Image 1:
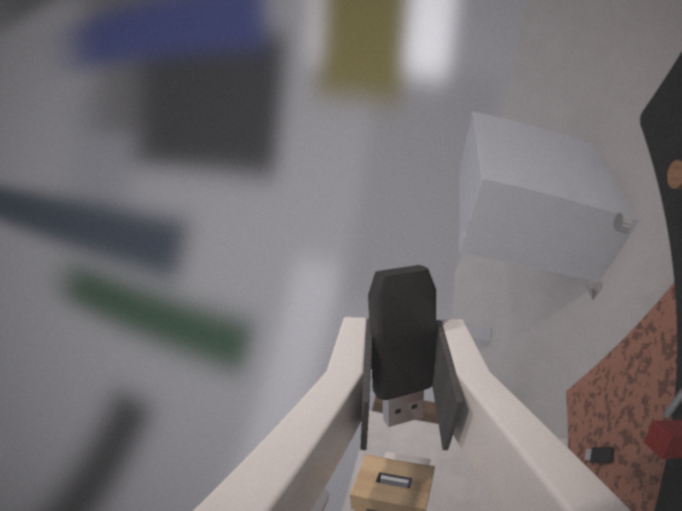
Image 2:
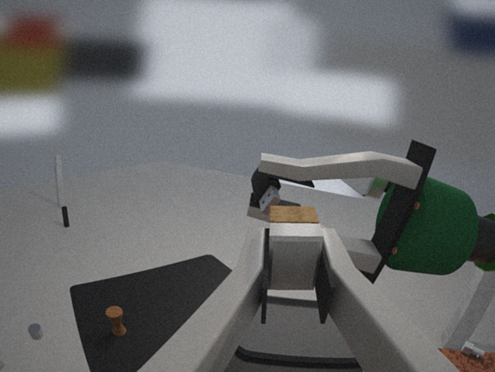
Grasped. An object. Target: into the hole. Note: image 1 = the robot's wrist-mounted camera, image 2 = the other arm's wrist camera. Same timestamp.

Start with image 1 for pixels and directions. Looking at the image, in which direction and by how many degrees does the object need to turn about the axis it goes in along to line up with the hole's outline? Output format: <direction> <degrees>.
clockwise 34
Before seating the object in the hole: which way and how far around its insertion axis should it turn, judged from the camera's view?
clockwise 34°
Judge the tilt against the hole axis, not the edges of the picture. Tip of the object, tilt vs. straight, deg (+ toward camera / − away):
9°
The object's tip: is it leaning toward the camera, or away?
toward
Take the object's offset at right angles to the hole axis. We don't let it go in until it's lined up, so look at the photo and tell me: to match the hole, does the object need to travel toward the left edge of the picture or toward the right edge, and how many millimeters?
Toward the left edge, 1 mm
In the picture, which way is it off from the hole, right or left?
right
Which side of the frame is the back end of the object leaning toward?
Left
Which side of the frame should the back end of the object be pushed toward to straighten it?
Right
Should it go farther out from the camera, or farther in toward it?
Farther in toward the camera, 9 mm.
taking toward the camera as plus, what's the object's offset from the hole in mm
-9 mm
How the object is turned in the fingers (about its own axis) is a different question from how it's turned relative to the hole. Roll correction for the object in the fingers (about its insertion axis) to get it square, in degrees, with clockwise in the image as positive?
20°
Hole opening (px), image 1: (394, 480)
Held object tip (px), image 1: (403, 418)
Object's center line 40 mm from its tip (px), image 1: (402, 301)
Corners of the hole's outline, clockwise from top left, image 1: (378, 471), (413, 477), (410, 488), (375, 482)
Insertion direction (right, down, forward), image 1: [0.05, 0.93, 0.37]
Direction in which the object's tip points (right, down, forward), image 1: [0.08, 0.97, 0.21]
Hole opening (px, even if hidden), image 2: (290, 232)
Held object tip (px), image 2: (271, 206)
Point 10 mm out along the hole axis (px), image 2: (289, 220)
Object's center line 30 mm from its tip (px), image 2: (264, 181)
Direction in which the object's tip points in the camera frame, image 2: [0.06, 0.45, -0.89]
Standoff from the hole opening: 24 mm
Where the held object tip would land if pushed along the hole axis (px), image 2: (270, 231)
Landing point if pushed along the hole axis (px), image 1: (398, 460)
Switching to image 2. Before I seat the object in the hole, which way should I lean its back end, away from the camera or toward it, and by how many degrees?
Away from the camera, by 5 degrees.
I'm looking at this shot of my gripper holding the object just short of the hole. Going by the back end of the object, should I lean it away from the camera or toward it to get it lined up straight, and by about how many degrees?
Away from the camera, 5°
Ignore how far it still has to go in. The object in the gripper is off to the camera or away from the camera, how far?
To the camera, 1 mm.
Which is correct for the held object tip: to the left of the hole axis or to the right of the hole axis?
Left
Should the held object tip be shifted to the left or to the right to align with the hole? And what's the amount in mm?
Right, 9 mm
